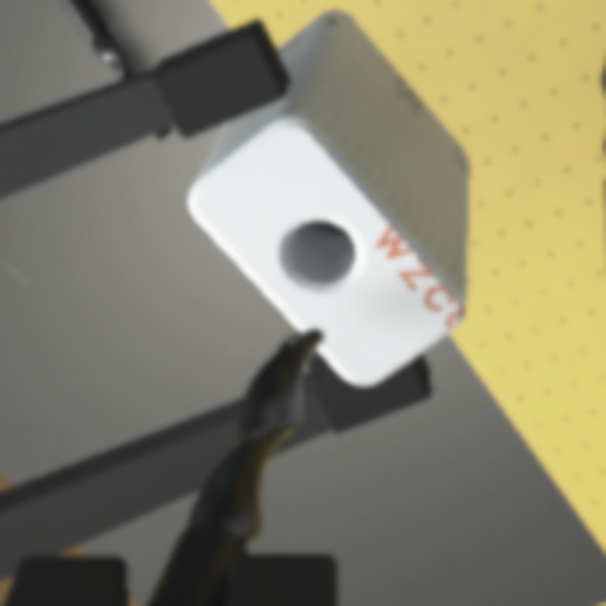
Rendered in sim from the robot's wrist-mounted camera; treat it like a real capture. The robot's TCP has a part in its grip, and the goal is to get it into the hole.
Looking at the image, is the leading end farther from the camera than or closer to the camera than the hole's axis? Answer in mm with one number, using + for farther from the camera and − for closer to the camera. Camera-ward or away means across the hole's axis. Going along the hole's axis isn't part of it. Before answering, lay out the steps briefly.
Leading end at [300, 344], hole at [321, 255]
Gap along the axis ≈ 10.4 mm
Pushed straight in, it lands at [310, 307]
Its miss has a component of 53.4 px farther from the camera
Scale that way ≈ 6.48 px/mm
Offset = 53.4 / 6.48 = 8.2 mm
Answer: +8.2

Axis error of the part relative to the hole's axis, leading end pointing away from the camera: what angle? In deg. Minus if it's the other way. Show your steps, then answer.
Leading end at [300, 344]
30 mm back along its center line: [237, 493]
If it were straight, that would be at [266, 478]
The difference has a component of 22.9 px farther from the camera
At about 7.51 px/mm, that's 22.9 / 7.51 = 3.0 mm
Its back end leans asin(3.0 / 30) = 6° that way, so its leading end points closer to the camera
Answer: -6

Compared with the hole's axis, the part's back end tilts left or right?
left

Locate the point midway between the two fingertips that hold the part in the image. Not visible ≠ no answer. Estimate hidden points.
[181, 592]

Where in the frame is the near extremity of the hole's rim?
[329, 222]

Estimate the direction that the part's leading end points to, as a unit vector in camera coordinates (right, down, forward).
[0.16, -0.42, 0.89]

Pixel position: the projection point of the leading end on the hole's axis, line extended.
[311, 289]
